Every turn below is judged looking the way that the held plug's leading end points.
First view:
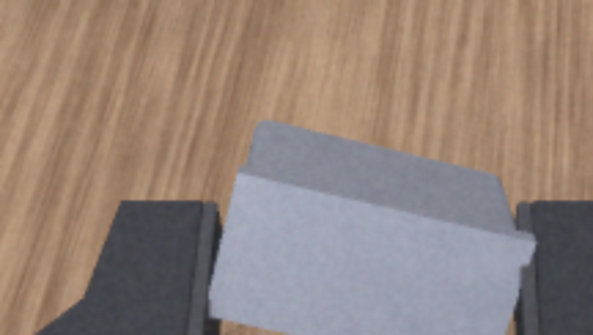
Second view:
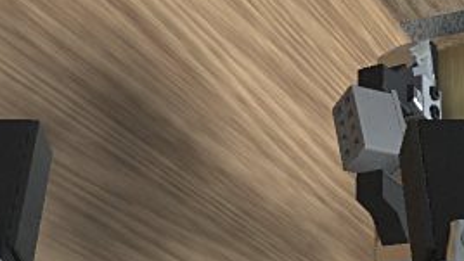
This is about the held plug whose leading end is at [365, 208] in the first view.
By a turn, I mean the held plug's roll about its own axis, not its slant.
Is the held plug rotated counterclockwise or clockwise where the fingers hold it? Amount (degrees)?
15° clockwise
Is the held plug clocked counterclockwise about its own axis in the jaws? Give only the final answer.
No
